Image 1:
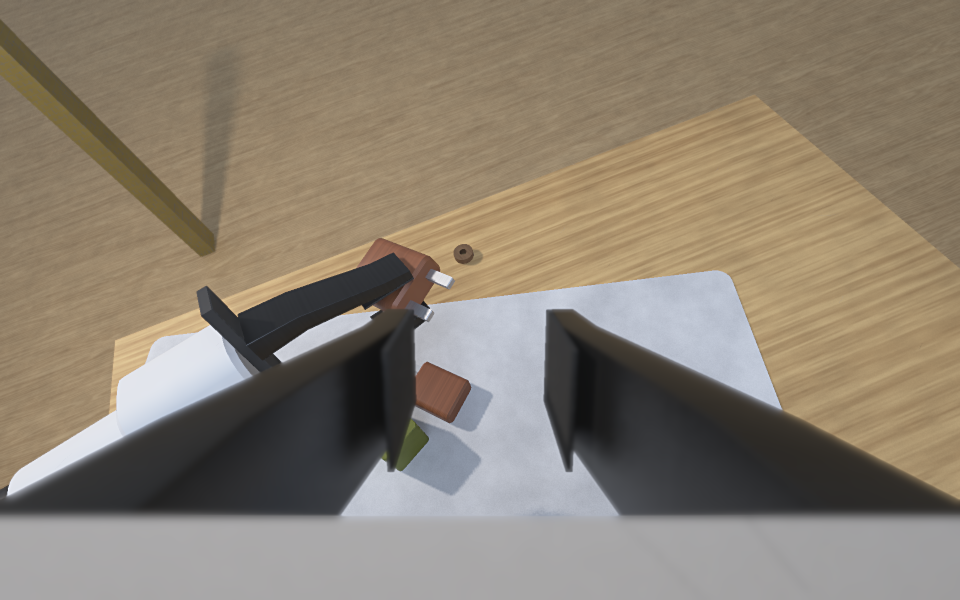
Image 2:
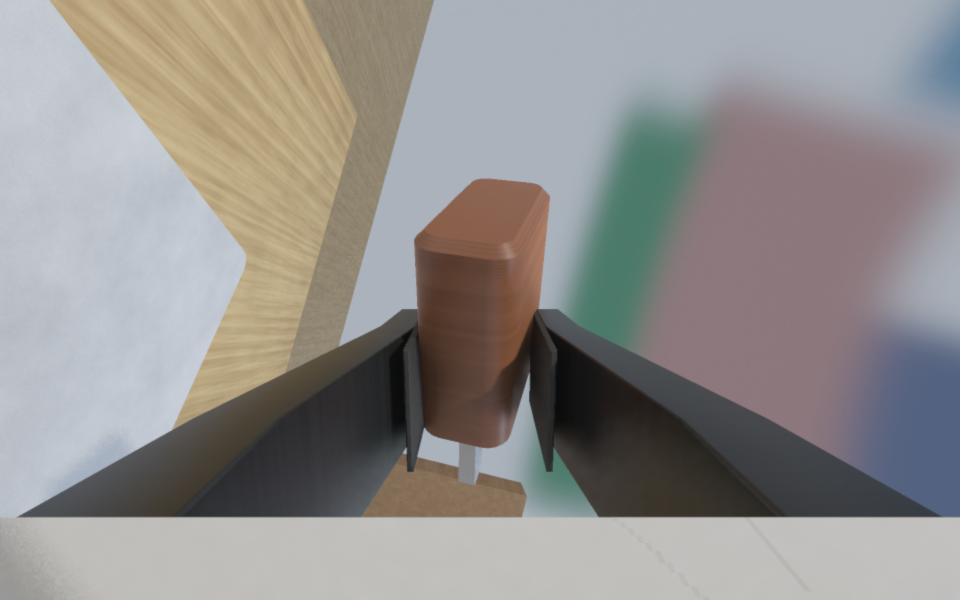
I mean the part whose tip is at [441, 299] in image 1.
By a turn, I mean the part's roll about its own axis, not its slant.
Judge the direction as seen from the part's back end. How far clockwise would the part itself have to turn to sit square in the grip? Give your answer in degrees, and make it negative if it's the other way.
-16

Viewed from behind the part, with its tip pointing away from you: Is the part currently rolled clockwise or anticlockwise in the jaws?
Clockwise

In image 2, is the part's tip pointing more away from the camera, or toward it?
Away

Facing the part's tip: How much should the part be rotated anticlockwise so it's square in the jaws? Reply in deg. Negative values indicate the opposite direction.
-16
